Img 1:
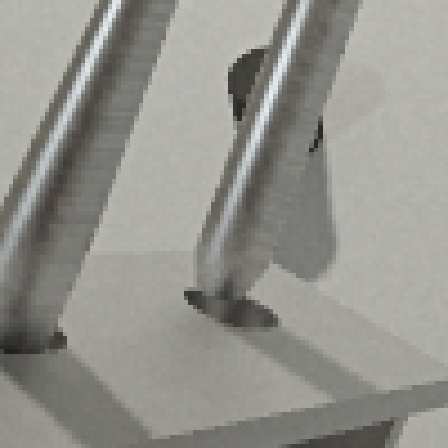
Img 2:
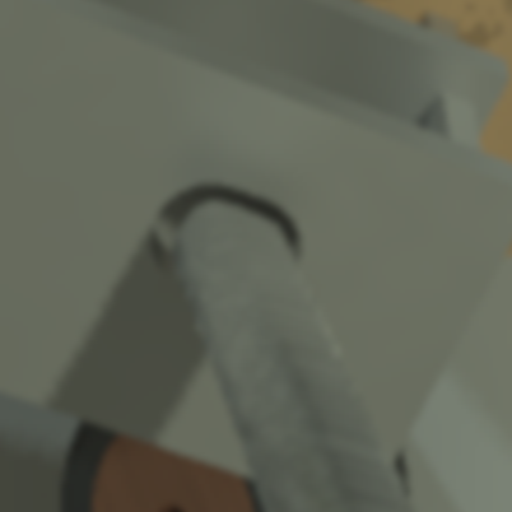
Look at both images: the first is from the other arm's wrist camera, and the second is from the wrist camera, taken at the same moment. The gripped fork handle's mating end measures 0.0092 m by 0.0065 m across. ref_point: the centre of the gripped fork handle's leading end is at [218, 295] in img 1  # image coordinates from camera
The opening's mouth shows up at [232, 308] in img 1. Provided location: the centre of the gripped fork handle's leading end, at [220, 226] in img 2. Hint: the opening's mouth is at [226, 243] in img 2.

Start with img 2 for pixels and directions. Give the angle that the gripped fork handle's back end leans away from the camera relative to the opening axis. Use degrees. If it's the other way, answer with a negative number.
-4
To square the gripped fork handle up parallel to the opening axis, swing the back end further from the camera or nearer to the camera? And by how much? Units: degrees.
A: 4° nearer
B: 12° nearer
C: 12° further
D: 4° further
D
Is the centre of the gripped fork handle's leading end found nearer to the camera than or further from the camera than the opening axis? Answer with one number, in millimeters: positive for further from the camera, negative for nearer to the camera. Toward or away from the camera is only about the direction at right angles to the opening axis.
-1.9
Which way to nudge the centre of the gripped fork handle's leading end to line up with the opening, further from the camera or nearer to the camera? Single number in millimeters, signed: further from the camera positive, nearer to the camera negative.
1.9
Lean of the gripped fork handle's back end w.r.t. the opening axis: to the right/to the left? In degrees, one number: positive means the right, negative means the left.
12
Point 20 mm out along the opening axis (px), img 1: [304, 134]
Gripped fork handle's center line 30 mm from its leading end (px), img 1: [313, 30]
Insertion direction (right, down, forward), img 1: [-0.38, 0.92, 0.01]
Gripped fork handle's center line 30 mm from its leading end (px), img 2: [308, 437]
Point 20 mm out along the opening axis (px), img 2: [224, 400]
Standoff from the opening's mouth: 0.7 mm
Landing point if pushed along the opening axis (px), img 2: [220, 222]
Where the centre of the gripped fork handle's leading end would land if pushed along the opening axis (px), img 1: [215, 301]
